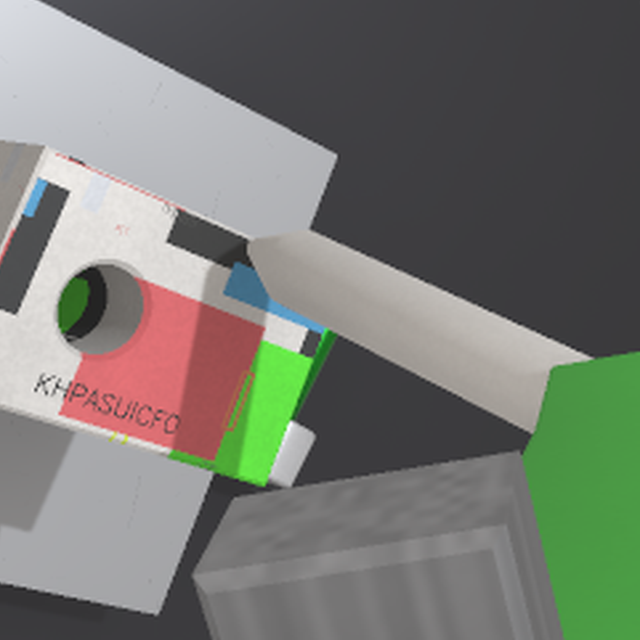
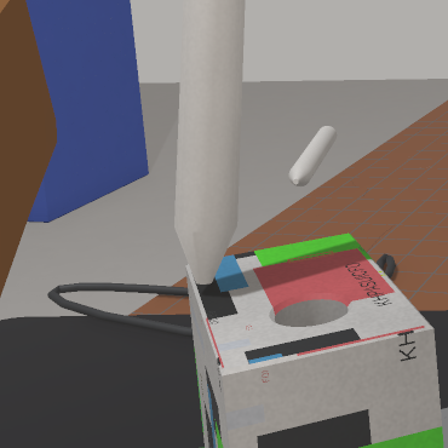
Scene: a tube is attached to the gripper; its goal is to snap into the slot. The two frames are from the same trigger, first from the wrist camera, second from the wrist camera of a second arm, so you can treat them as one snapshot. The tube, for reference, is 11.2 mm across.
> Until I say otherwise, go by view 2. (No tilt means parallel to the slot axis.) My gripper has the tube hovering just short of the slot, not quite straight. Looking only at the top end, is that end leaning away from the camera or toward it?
Away from the camera.
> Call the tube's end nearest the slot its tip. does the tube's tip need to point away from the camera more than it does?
yes
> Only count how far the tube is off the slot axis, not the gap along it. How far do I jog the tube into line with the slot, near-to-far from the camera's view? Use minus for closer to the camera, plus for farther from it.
-14.9 mm
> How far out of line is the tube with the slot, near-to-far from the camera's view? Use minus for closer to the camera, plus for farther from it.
+14.9 mm
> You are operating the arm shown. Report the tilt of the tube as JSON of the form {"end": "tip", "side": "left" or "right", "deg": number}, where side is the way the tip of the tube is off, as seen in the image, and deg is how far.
{"end": "tip", "side": "left", "deg": 8}
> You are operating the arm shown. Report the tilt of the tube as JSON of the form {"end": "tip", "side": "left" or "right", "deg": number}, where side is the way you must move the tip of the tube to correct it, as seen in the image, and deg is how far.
{"end": "tip", "side": "right", "deg": 8}
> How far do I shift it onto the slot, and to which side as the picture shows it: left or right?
17.8 mm to the right
